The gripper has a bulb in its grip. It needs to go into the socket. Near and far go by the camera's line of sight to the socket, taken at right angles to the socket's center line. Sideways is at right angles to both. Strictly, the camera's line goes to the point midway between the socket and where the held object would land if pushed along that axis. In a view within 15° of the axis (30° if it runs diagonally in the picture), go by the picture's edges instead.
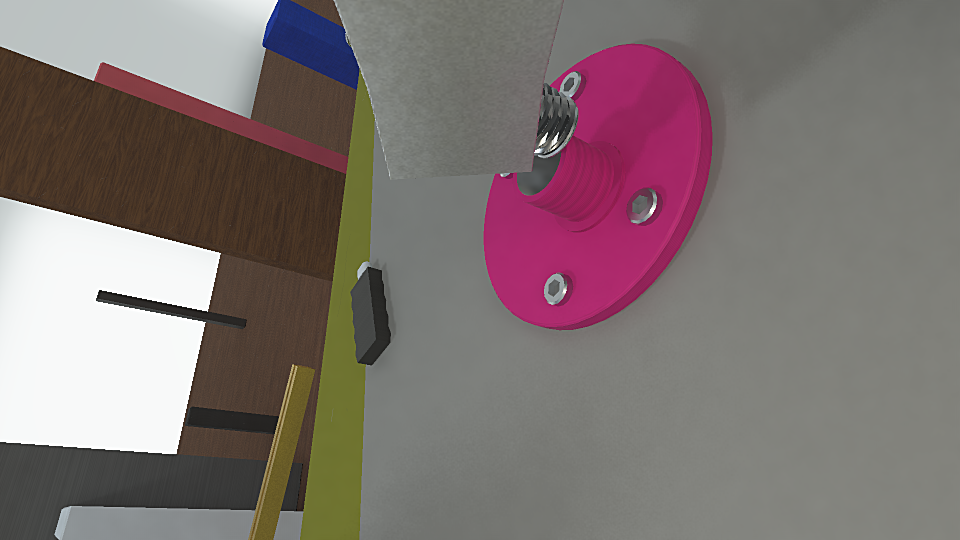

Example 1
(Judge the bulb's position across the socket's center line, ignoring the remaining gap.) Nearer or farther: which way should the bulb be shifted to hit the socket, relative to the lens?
Farther
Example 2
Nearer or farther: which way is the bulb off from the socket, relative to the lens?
Nearer
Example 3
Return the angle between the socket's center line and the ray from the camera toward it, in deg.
56 deg
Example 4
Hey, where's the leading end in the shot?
[556, 129]
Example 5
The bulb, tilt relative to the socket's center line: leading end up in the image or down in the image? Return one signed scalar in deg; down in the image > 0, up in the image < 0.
+1
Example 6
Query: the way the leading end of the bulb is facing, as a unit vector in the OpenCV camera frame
[0.81, 0.27, 0.53]
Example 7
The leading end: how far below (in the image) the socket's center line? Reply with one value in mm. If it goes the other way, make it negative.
-7.2
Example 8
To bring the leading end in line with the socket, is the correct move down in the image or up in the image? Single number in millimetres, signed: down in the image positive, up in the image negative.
+7.2
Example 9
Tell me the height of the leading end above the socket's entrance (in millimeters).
2.9 mm
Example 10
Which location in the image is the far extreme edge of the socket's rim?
[522, 155]
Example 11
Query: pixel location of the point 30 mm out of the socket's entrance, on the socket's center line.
[404, 101]
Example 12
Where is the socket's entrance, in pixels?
[538, 164]
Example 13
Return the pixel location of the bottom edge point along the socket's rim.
[523, 193]
